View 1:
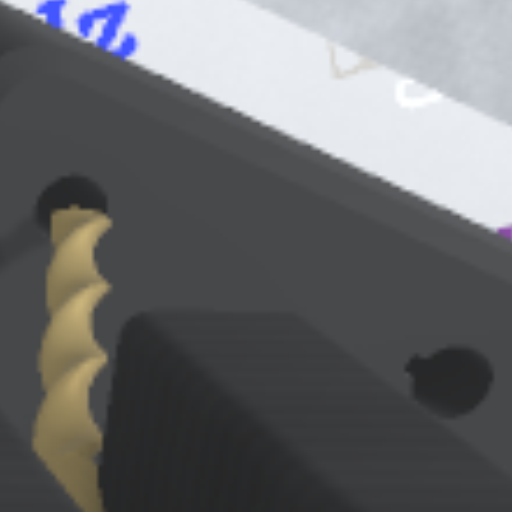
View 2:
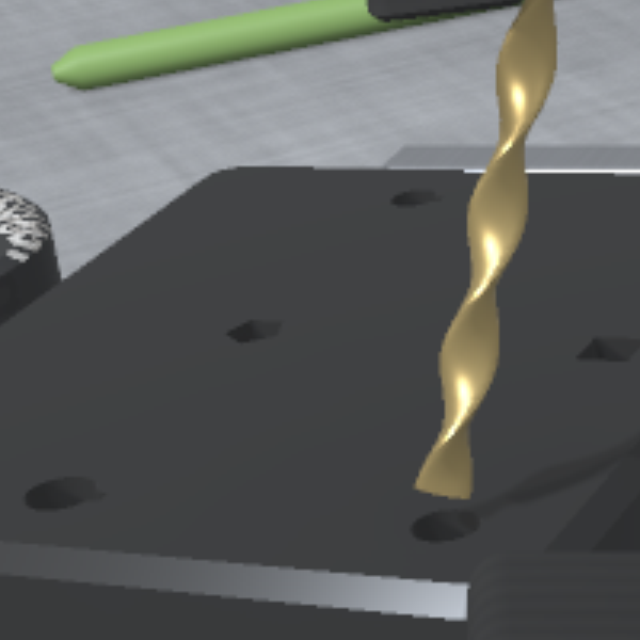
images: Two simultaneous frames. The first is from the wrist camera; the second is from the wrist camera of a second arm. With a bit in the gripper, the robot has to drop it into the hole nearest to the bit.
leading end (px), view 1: [81, 220]
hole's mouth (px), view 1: [70, 209]
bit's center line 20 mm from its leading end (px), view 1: [73, 368]
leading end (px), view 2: [442, 492]
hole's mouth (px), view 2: [445, 525]
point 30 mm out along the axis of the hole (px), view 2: [381, 77]
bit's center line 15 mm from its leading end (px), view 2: [487, 265]
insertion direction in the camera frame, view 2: [0.14, 0.86, 0.48]
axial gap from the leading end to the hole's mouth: 2.4 mm
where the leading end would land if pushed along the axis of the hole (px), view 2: [447, 525]
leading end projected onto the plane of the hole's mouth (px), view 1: [69, 209]

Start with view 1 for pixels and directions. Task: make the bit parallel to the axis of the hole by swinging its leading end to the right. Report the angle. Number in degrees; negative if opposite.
-17.9

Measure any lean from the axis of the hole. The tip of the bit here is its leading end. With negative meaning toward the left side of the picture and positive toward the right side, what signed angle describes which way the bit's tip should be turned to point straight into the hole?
-17.9°

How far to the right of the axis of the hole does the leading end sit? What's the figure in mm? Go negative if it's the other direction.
-0.1

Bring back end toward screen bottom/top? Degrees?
Toward screen top, 9.3°

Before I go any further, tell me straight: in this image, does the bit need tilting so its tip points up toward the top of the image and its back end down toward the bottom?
No
